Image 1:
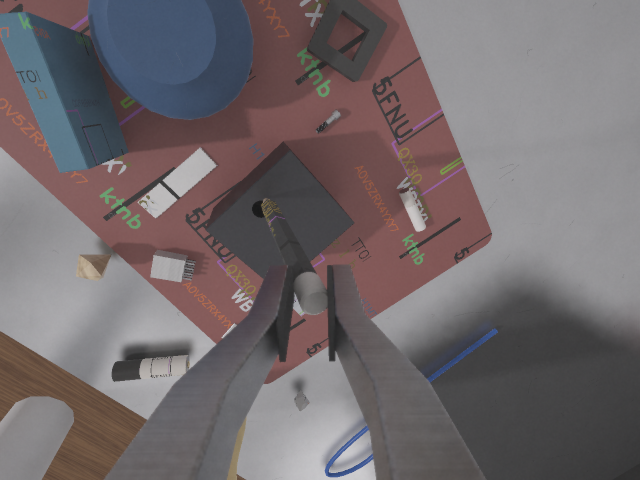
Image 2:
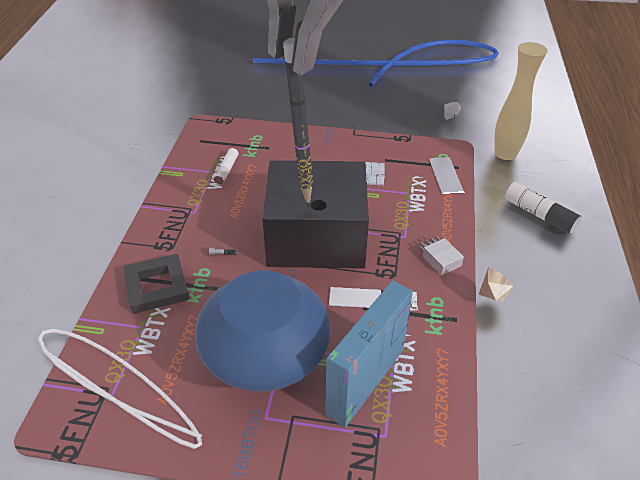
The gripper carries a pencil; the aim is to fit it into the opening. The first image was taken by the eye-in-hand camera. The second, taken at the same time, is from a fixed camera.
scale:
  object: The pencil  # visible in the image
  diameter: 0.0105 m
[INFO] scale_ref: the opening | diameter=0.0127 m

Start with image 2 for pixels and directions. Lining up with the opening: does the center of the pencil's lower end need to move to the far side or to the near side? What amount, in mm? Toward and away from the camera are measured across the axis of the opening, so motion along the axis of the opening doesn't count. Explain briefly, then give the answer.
Image 2: leading end at (308, 206), opening at (318, 205)
Image 1: leading end at (264, 198), opening at (261, 209)
Let g be the gap along the axis, d the offset away from image 2's camera, and s the offset to the right in image 2
s ≈ -7.8 mm
In image 2 it looks -1.1 mm out along the axis: 0.75 g + 0.67 d + 0.01 s = -1.1
In image 1 it looks 3.1 mm across the axis (right is positive): 0.67 d - 0.74 s = 3.1
Solving: g = 2.2 mm, d = -4.0 mm
Final answer: 4.0 mm to the far side
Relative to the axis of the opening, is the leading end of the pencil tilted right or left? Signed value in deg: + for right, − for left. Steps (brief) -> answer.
Leading end at (308, 206)
50 mm back along its center line: (302, 152)
If it were straight, that would be at (307, 154)
The difference has a component of 5.1 px left
At about 1.39 px/mm, that's 5.1 / 1.39 = 3.7 mm
Its rear end leans asin(3.7 / 50) = 4° that way, so its leading end points right
Final answer: +4
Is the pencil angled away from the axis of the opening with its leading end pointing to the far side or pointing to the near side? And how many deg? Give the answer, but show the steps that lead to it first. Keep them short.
If it were straight, the pencil would be seen about 48° from end-on
It's seen about 52° from end-on
Its rear end leans 52 - 48 = 4° to the far side, so its leading end points to the near side
Final answer: 4 degrees to the near side
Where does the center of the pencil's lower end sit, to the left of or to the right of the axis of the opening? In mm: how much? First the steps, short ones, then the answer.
Leading end at (308, 206), opening at (318, 205)
Gap along the axis ≈ 2.1 mm
Pushed straight in, it lands at (308, 208)
Its miss has a component of 10.1 px left
Scale that way ≈ 1.29 px/mm
Offset = 10.1 / 1.29 = 7.8 mm
Final answer: 7.8 mm left
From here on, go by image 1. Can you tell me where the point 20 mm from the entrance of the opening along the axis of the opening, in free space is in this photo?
(261, 218)
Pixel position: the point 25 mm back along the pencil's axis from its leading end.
(270, 208)
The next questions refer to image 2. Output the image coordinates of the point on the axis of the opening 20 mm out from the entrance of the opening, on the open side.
(318, 185)
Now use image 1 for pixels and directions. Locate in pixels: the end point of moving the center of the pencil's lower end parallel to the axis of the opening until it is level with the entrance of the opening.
(264, 197)
